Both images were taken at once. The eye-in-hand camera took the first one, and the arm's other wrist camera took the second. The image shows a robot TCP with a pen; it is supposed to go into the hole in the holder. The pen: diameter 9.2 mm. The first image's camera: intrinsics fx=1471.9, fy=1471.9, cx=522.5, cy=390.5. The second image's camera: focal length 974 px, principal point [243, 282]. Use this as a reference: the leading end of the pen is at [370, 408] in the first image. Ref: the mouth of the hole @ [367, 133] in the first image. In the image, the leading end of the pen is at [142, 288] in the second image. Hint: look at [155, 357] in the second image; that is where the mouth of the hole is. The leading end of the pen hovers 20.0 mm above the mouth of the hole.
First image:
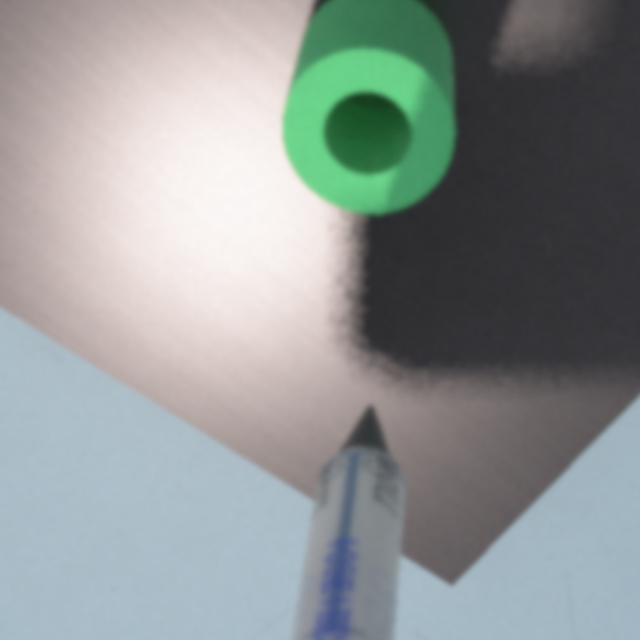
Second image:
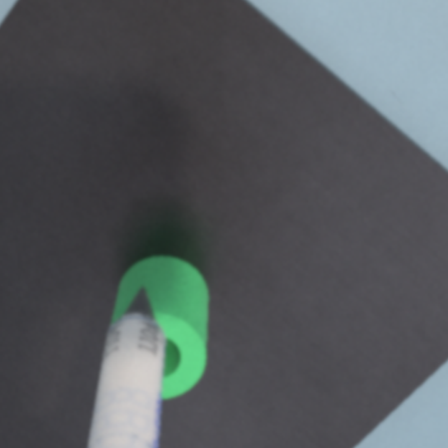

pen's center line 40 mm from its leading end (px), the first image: [345, 621]
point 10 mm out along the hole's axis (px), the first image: [364, 165]
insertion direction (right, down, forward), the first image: [-0.05, -0.51, 0.86]
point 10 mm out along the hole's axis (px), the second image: [152, 383]
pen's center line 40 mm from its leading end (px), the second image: [125, 429]
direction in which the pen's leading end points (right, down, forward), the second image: [-0.03, -0.48, 0.88]
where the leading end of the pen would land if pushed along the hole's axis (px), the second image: [150, 241]
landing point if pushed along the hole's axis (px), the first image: [376, 327]

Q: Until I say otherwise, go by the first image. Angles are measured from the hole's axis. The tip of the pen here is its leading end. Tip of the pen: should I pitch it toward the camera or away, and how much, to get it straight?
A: Toward, 2°

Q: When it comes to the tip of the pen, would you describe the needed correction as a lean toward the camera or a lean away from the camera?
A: Toward

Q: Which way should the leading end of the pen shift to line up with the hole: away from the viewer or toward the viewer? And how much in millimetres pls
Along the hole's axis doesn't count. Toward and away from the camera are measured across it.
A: toward, 26 mm

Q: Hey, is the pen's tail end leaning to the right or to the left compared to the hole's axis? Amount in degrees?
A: left, 1°

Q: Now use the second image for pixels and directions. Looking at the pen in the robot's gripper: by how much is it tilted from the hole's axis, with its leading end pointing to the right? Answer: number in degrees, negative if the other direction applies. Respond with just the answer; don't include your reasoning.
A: -1
